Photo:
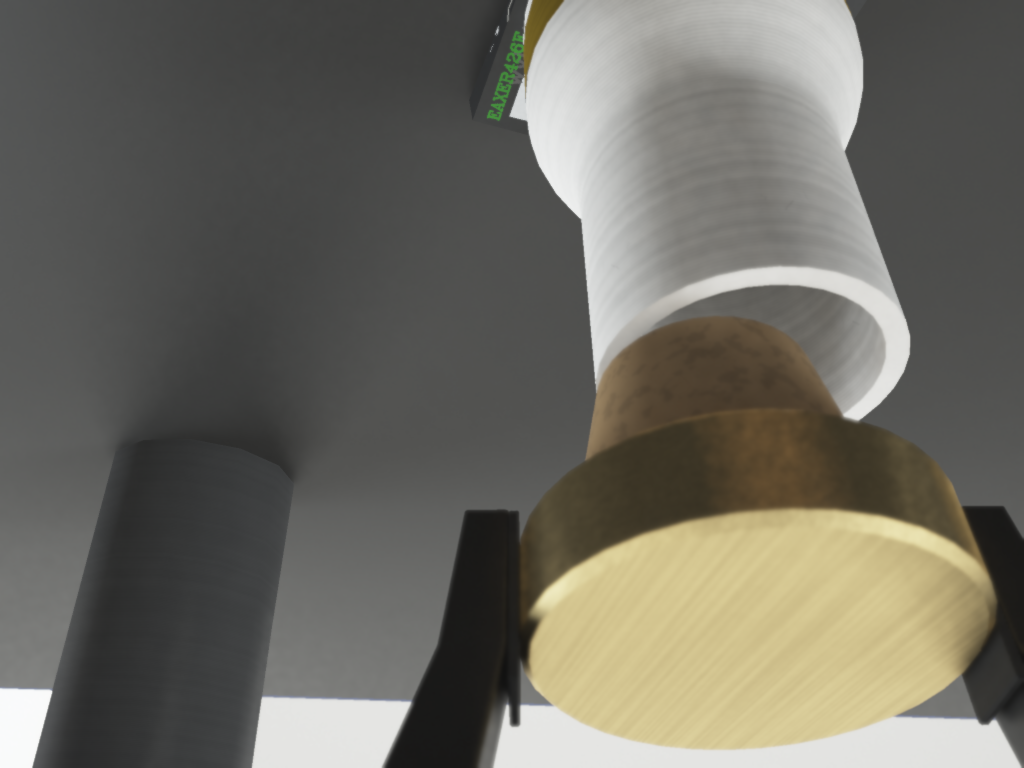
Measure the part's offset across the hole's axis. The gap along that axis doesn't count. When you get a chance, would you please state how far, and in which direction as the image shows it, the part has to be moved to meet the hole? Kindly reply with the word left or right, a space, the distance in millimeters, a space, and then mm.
right 6 mm
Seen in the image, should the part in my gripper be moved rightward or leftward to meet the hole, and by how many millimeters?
Rightward, 6 mm
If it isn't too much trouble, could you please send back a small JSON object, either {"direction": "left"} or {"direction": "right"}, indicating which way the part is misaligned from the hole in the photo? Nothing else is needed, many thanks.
{"direction": "left"}
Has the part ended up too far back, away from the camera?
No
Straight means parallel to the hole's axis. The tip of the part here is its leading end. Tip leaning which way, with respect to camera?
Away from the camera.
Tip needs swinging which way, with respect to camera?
Toward the camera.
